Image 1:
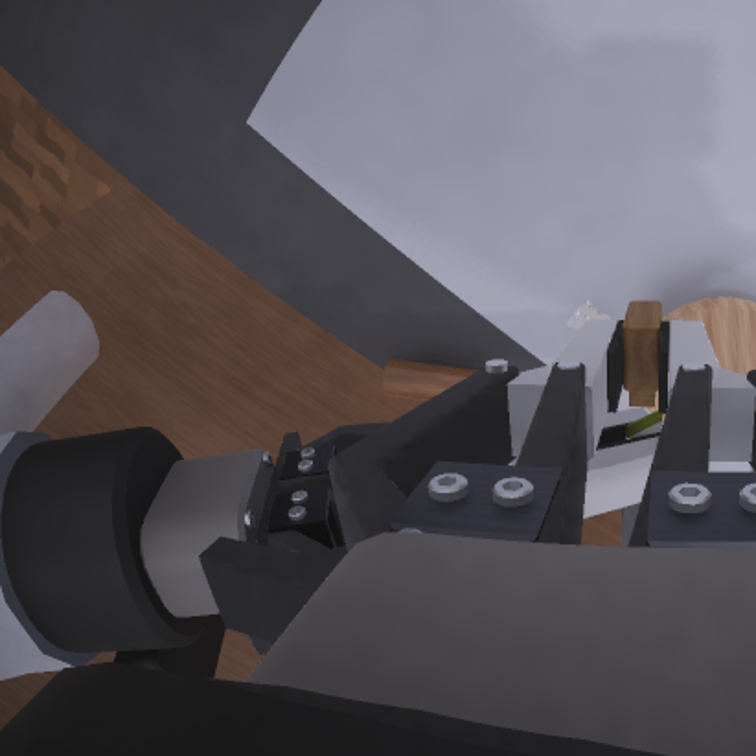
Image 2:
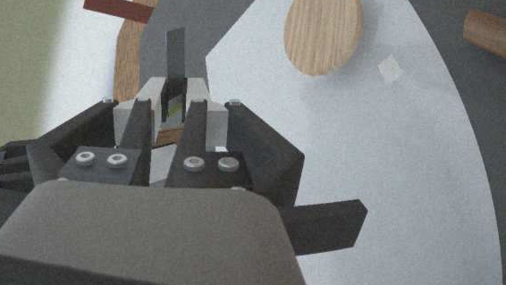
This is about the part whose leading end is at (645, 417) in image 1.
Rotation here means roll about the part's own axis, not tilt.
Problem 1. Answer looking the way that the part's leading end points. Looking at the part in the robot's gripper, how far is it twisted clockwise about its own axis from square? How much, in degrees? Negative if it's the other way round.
29.8
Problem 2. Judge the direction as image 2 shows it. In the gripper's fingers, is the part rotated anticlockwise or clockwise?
clockwise
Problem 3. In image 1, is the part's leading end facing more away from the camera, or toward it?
toward
